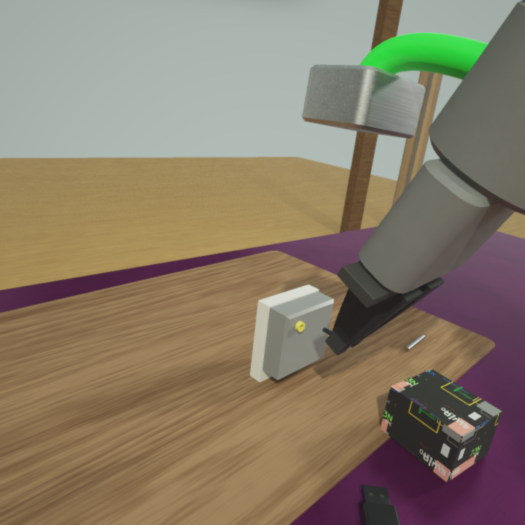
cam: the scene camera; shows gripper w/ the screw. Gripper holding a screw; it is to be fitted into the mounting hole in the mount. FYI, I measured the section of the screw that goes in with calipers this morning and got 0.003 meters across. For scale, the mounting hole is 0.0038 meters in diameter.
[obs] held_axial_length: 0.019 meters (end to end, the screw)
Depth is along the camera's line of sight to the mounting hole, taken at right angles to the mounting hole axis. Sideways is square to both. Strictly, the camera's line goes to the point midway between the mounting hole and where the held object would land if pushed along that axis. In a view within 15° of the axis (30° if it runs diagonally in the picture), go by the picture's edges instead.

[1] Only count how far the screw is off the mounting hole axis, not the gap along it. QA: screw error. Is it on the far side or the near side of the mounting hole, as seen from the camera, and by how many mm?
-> Near side, 9 mm
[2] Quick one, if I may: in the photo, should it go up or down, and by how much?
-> Down, 5 mm
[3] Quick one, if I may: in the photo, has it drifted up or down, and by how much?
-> Up, 5 mm
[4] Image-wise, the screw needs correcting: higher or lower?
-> Lower
